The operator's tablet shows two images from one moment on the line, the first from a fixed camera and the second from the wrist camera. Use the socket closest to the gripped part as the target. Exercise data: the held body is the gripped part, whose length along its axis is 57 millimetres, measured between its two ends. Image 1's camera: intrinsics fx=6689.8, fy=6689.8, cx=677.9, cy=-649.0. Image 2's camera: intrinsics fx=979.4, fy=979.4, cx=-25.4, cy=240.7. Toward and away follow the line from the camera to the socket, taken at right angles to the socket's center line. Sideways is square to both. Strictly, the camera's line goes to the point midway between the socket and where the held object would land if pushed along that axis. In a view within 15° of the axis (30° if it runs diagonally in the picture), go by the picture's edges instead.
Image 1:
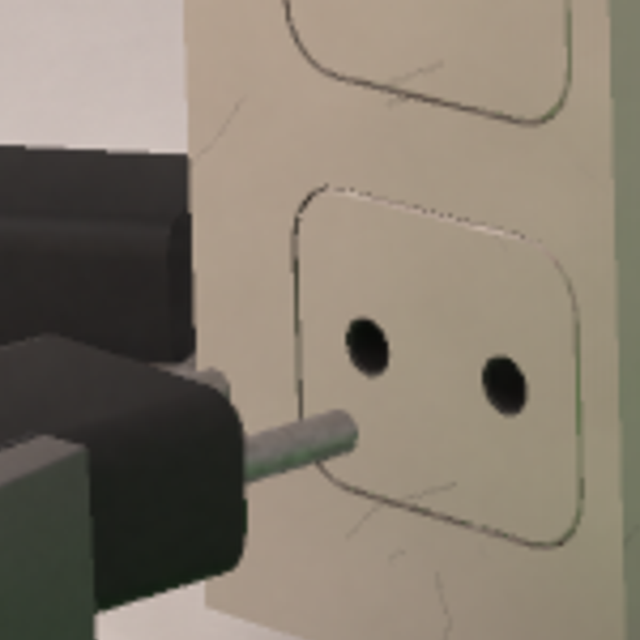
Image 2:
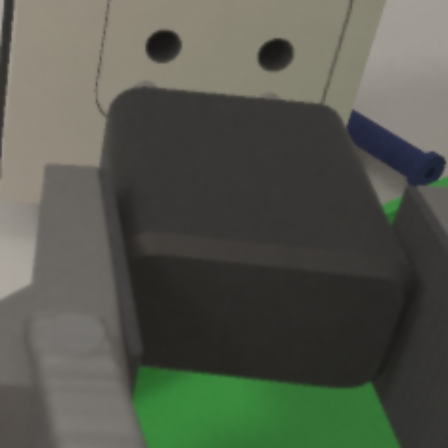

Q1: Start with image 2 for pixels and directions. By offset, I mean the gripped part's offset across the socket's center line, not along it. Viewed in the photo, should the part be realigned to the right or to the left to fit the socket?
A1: Right

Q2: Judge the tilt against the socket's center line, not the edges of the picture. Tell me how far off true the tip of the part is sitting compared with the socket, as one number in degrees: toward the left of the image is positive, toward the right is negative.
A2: -3°

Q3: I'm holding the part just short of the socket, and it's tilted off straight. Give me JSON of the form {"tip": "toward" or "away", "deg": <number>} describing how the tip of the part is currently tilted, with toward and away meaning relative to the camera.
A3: {"tip": "away", "deg": 3}

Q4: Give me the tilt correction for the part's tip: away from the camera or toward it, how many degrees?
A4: Toward the camera, 3°

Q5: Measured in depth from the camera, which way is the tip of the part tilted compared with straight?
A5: Away from the camera
